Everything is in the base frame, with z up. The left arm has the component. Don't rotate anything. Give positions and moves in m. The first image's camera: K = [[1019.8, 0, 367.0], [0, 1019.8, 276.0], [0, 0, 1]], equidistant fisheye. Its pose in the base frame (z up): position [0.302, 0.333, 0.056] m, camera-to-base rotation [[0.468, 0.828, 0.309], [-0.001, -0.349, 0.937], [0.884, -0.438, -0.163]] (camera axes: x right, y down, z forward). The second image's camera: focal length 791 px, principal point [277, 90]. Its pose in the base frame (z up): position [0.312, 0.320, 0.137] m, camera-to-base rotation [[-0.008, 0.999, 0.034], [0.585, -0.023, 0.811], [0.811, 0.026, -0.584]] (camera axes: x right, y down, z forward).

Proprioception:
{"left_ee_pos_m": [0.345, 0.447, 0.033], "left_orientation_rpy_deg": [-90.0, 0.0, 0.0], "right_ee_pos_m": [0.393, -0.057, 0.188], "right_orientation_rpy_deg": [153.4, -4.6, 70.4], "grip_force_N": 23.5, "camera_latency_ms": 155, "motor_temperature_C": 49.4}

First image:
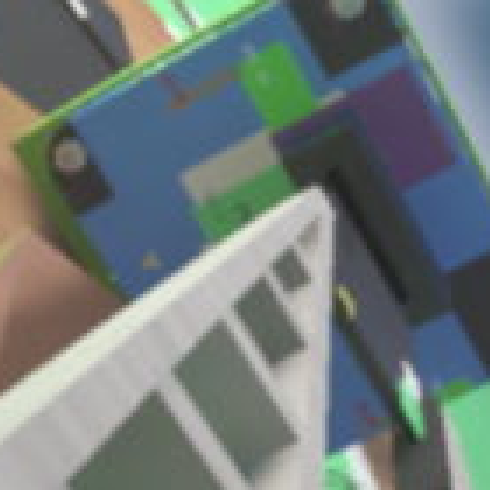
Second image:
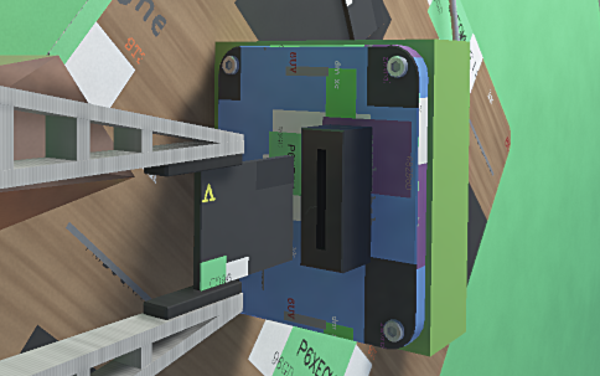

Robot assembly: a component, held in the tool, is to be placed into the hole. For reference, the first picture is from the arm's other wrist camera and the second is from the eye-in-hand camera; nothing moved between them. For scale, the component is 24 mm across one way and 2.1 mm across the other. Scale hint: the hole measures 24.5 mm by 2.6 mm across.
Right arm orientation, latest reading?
[153.4, -4.6, 70.4]
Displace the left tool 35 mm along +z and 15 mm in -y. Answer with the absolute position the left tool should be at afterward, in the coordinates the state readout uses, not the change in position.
[0.345, 0.432, 0.068]
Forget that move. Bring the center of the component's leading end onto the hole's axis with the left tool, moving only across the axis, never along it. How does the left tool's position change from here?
[0.000, 0.000, 0.000]
